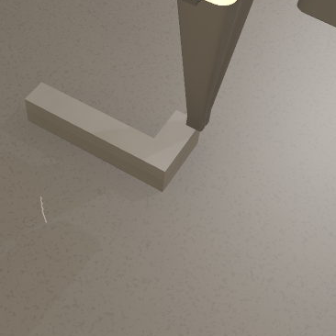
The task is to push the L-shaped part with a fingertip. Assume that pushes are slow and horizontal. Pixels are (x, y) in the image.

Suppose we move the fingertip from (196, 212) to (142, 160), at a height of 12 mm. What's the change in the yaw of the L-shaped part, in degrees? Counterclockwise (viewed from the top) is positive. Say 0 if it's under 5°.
0
